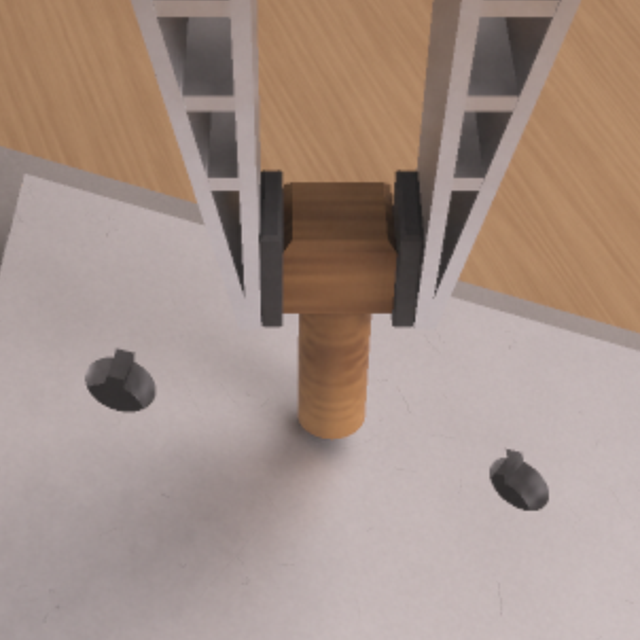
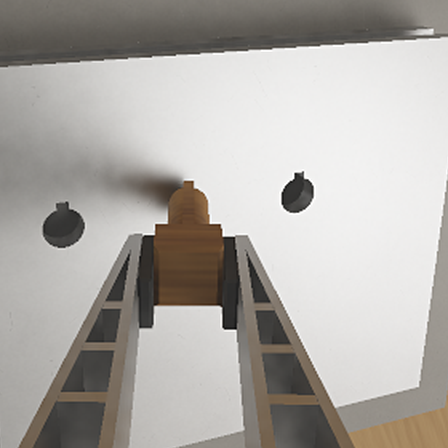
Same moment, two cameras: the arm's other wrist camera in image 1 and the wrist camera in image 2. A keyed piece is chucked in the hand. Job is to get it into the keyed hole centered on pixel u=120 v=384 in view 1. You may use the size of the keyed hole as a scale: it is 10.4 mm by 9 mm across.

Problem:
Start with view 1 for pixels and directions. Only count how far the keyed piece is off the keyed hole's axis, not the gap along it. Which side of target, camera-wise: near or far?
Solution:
Far.
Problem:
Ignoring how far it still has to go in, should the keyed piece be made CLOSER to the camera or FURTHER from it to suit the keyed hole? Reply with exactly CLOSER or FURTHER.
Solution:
CLOSER
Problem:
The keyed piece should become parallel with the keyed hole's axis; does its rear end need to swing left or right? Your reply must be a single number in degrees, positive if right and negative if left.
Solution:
20
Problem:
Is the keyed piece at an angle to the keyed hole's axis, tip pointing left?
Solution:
no
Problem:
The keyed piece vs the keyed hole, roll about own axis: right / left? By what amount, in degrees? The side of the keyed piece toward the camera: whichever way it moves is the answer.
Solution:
0°
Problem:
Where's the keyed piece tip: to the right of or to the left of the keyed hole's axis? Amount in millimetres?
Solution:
right, 26 mm
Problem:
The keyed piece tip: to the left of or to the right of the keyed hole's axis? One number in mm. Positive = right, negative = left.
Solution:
26
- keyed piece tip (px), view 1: (331,415)
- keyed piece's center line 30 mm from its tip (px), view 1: (337,234)
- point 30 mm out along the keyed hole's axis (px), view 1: (192,201)
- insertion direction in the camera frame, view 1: [-0.35, 0.65, 0.68]
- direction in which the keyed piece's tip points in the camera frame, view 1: [0.00, 0.69, 0.72]
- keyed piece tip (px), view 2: (188,204)
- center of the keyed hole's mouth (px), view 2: (63,228)
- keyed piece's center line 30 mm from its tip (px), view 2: (188,269)
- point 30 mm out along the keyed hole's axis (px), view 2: (96,297)
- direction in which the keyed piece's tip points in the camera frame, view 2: [0.02, -0.33, 0.94]
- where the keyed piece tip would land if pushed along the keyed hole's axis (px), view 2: (186,202)
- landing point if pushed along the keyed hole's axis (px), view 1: (326,423)
